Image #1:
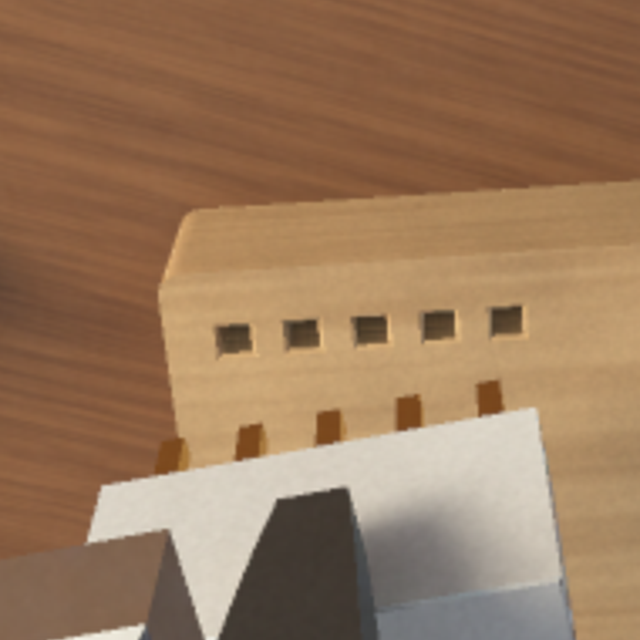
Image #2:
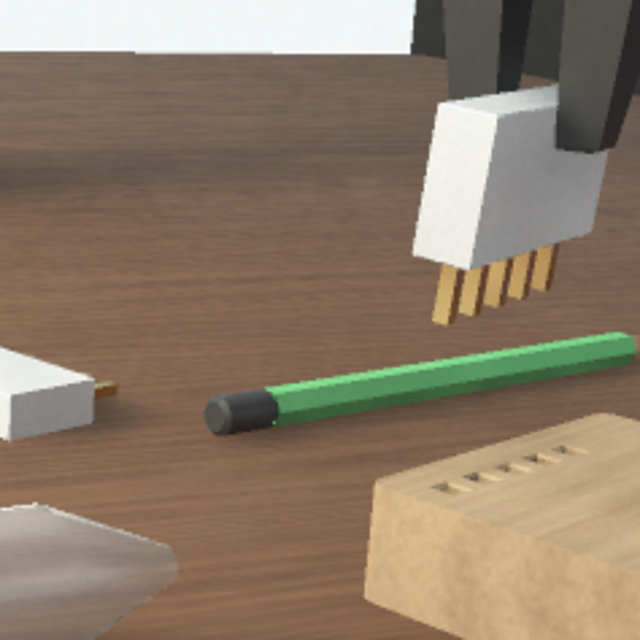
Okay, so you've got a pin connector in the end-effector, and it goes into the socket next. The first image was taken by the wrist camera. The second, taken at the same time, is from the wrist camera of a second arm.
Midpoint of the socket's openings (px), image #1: (371, 332)
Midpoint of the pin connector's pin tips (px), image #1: (331, 420)
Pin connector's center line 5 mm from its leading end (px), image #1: (330, 452)
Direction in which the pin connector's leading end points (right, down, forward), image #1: [-0.03, -0.42, 0.91]
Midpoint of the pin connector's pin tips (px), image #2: (494, 304)
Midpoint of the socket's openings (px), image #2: (512, 468)
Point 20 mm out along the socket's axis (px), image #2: (527, 342)
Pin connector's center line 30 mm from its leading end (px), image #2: (532, 106)
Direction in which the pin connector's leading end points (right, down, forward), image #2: [-0.11, 0.94, 0.33]
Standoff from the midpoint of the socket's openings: 25 mm
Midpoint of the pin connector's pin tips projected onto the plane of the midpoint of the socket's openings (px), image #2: (475, 464)
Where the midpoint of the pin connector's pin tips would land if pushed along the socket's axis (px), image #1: (341, 299)

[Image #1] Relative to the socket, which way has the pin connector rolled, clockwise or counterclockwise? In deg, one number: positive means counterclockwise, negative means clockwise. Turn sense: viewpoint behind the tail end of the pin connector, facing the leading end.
8

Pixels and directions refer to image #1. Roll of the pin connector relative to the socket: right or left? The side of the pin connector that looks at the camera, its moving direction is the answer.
Left

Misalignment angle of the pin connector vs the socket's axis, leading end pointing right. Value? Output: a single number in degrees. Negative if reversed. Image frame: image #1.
-1

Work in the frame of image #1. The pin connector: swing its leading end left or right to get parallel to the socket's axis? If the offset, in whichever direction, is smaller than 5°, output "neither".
neither

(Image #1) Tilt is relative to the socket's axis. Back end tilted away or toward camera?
away

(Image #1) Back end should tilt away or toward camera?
toward

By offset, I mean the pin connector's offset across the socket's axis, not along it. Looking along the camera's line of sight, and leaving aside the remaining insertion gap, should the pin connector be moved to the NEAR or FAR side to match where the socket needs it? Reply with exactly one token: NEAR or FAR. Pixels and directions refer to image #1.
FAR

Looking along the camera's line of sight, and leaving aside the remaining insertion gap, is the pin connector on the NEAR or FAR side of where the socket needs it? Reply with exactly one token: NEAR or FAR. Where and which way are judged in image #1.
NEAR

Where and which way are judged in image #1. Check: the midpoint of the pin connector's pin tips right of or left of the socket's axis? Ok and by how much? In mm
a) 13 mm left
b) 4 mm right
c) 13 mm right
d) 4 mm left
d

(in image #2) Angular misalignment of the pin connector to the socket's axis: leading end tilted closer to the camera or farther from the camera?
Farther

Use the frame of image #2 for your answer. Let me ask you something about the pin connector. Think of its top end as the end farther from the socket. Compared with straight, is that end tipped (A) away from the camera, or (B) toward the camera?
B
